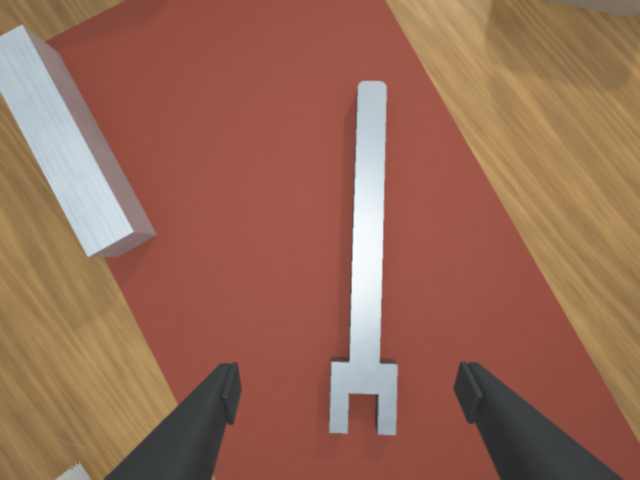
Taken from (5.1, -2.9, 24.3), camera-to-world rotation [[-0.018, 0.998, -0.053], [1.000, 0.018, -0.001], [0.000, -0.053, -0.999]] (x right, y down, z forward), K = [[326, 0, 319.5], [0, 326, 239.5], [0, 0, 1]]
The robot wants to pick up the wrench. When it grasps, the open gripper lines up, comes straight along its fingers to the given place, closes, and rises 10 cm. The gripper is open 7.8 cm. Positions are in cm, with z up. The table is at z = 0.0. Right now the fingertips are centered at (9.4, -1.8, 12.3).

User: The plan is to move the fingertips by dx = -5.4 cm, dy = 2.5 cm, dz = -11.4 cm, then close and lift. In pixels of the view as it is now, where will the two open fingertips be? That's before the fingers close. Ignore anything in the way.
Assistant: (316, 242) and (424, 241)

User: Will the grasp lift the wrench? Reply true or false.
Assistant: true

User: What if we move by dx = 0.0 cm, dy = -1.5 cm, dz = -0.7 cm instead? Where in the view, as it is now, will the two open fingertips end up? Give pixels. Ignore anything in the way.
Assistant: (204, 368) and (408, 367)

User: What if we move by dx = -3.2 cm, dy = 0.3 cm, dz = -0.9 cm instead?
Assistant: (255, 284) and (453, 283)

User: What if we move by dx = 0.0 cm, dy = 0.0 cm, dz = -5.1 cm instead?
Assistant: (264, 339) and (414, 339)

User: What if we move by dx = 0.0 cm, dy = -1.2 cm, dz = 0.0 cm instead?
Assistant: (207, 375) and (423, 374)
